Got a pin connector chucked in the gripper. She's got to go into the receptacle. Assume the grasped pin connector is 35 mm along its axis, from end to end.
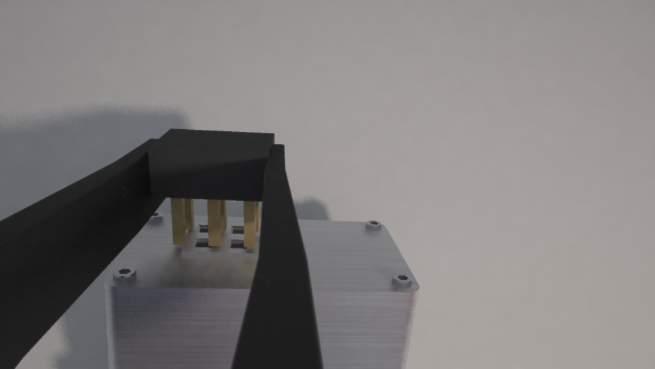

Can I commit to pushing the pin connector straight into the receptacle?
No. Swing the pin connector's rear end 3° to the right, pivoting on its leading end. Roll it 6° anticlockwise, as seen from its rear end. Shift the pin connector 8 mm to the right and 2 mm away from the viewer. Then guide it straight in.
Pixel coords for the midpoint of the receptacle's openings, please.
(239, 236)
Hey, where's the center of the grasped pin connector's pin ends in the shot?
(218, 236)
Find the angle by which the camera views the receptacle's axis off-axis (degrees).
65°
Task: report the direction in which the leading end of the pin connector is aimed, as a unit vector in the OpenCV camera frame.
[-0.05, 0.94, 0.34]
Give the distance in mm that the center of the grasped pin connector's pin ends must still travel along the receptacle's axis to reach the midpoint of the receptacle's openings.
1 mm
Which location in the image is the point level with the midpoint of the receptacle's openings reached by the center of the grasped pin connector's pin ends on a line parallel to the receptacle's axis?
(218, 238)
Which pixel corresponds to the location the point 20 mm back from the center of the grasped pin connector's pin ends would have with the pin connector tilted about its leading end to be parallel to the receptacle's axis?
(219, 182)
